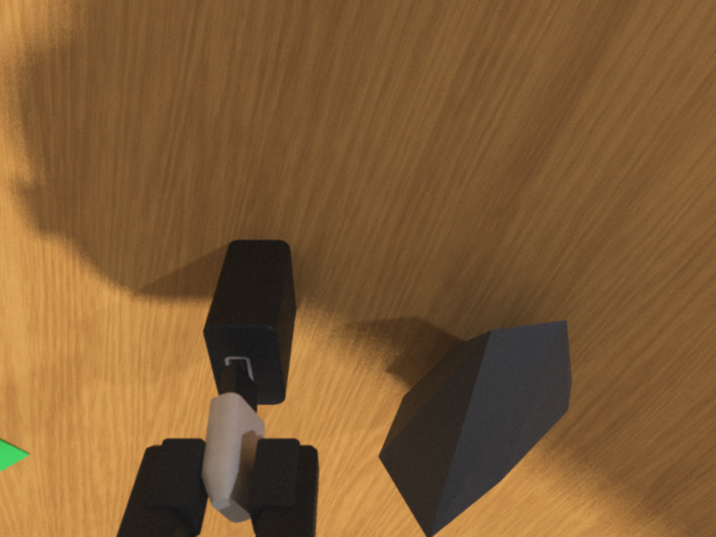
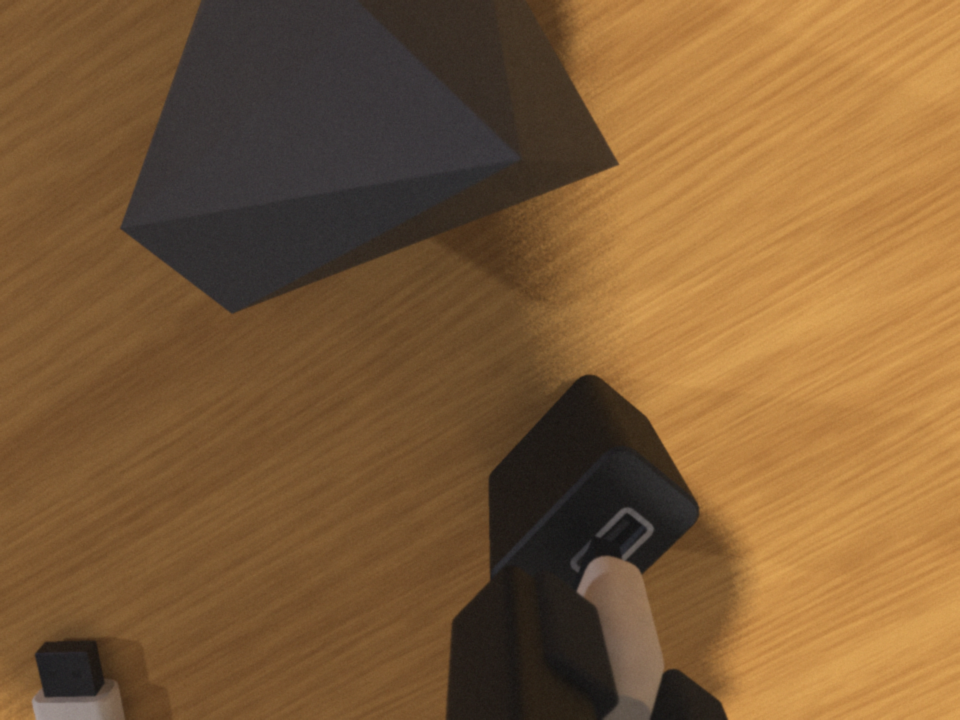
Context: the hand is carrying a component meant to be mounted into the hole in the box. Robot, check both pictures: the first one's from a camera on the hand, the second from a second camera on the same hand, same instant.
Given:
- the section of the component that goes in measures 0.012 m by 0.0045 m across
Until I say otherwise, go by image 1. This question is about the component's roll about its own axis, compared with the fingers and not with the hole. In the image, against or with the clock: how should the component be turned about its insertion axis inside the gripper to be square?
with the clock
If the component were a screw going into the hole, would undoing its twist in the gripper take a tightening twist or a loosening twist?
It would take a tightening twist of 22 degrees.
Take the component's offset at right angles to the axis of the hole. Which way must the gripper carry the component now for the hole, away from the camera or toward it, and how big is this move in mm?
Away from the camera, 4.1 mm.
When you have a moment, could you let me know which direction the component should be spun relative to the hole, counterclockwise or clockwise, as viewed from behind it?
Clockwise
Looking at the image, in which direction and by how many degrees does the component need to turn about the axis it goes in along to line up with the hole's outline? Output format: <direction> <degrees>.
clockwise 22
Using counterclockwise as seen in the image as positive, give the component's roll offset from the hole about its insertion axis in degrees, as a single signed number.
22
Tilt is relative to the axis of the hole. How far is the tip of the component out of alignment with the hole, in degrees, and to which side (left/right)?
6 degrees, left
